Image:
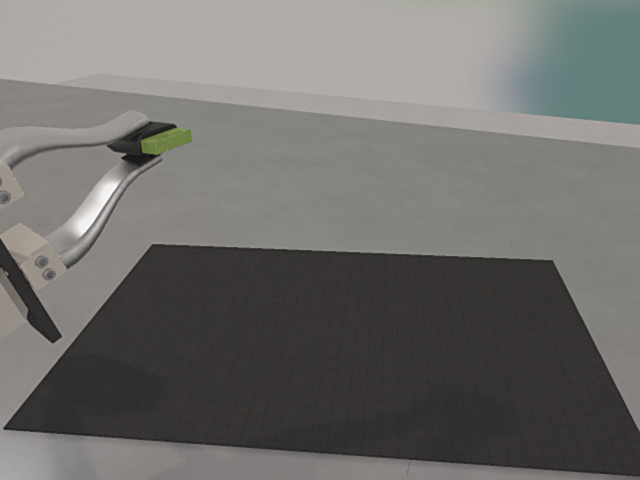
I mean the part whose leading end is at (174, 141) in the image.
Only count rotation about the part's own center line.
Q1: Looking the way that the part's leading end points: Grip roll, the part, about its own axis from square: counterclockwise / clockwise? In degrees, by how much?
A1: 17° counterclockwise

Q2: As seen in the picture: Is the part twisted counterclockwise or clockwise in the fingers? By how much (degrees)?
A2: 17° clockwise

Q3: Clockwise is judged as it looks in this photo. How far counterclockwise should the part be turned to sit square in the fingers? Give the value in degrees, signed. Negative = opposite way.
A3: 17

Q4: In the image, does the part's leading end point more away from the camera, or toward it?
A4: Toward

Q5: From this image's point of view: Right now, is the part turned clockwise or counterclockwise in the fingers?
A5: Clockwise
